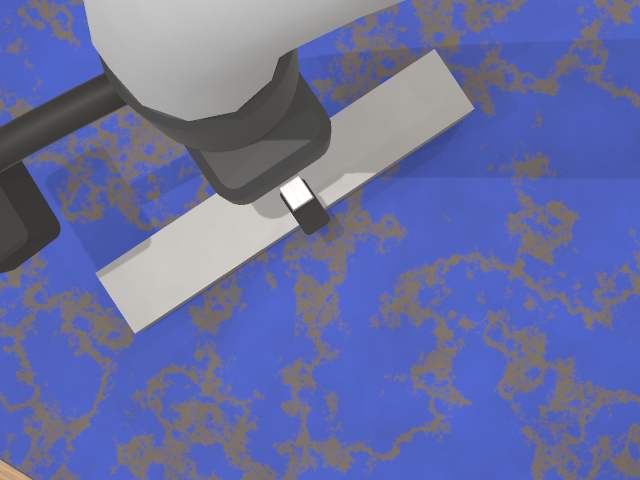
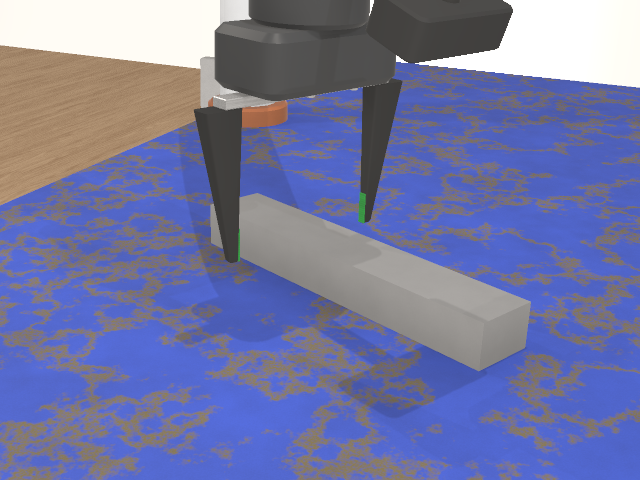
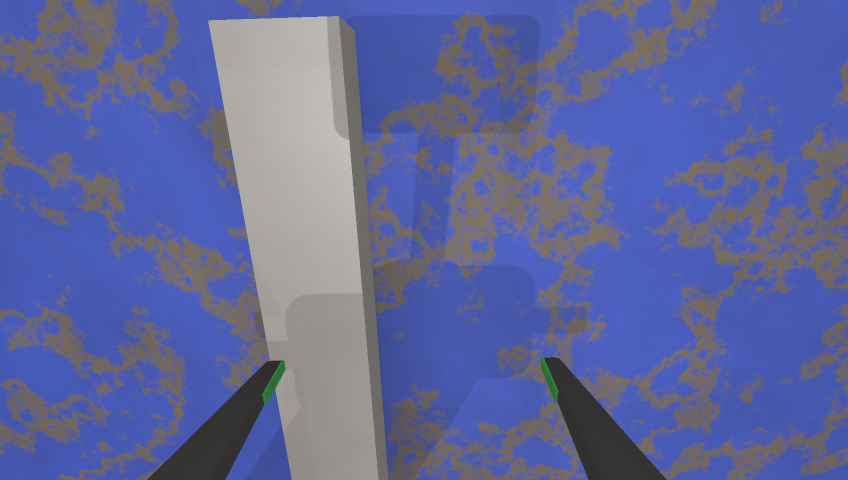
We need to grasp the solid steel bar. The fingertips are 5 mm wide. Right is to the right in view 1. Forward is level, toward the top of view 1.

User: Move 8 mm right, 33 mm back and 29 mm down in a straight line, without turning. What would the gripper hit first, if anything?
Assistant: Nothing
